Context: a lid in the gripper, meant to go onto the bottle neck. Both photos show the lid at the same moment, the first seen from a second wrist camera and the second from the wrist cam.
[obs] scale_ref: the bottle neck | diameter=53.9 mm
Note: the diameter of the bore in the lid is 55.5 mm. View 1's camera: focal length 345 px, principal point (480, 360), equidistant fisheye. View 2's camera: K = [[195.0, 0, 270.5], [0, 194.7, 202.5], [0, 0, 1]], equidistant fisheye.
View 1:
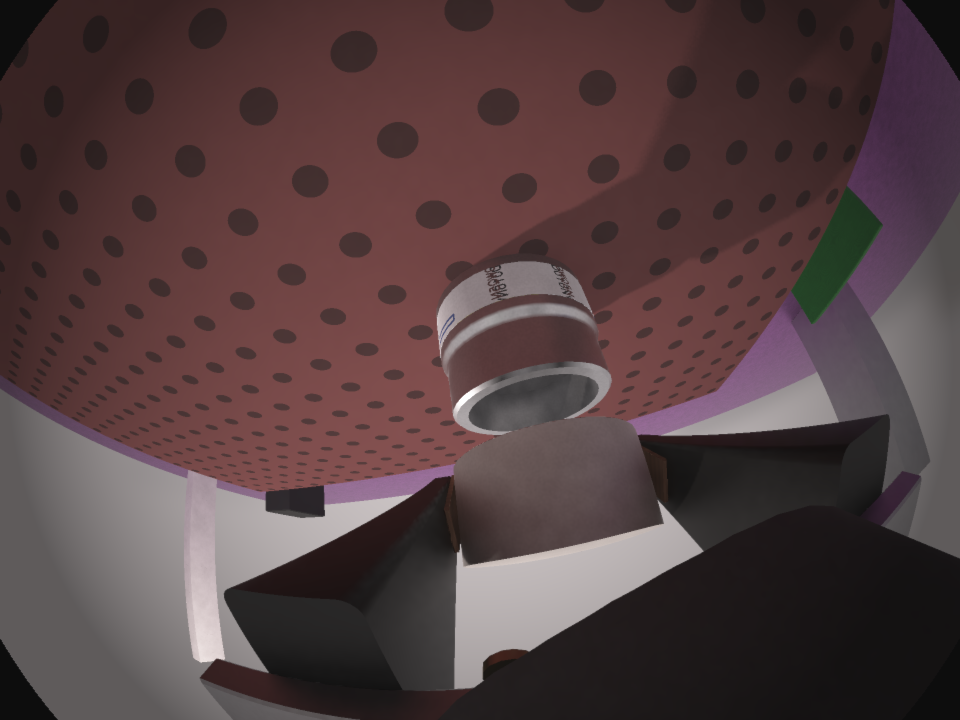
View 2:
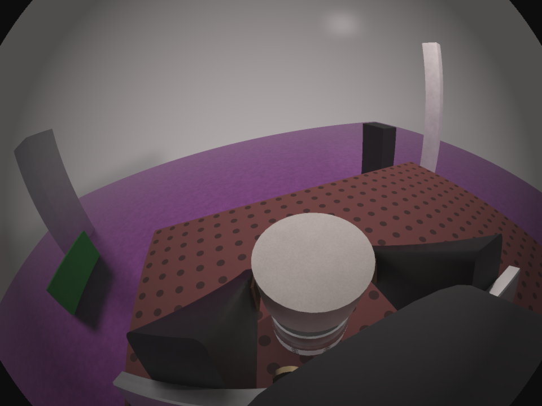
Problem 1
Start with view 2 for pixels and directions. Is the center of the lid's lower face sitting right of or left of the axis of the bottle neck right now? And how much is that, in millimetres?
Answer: right, 0.1 mm
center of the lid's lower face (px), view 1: (546, 459)
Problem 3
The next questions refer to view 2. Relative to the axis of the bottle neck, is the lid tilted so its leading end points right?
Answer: no
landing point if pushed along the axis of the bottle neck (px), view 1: (534, 407)
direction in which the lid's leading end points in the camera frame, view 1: [-0.12, -0.80, 0.59]
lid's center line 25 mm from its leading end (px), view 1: (562, 537)
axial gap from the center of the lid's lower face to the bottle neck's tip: 18.1 mm
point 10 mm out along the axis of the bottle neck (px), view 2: (310, 291)
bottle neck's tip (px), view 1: (534, 407)
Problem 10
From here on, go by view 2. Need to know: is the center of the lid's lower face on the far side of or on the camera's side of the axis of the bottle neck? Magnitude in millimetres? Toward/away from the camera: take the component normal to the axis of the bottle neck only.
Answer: far side, 0.2 mm
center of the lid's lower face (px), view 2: (311, 284)
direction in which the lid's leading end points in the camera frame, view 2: [0.11, 0.80, 0.59]
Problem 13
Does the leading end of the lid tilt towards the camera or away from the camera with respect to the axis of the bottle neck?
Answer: away
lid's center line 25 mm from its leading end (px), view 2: (313, 259)
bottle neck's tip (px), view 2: (310, 299)
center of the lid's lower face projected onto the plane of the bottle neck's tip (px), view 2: (310, 299)
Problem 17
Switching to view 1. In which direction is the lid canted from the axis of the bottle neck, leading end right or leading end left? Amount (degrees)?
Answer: right, 1°
